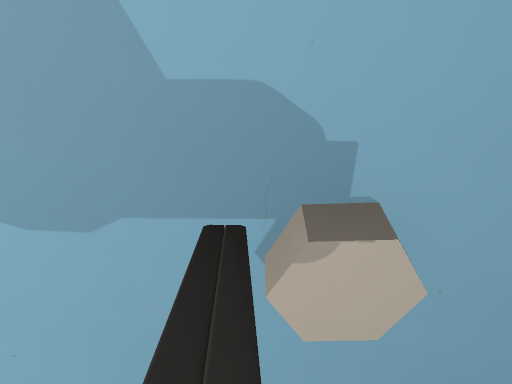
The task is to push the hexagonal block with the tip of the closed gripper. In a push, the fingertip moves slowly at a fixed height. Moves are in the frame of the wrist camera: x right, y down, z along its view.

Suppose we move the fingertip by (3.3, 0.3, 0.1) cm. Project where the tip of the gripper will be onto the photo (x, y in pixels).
(329, 239)

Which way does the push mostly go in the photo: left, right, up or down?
right

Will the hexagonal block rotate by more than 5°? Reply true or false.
true

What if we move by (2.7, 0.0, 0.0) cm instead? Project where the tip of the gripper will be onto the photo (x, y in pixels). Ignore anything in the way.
(310, 231)
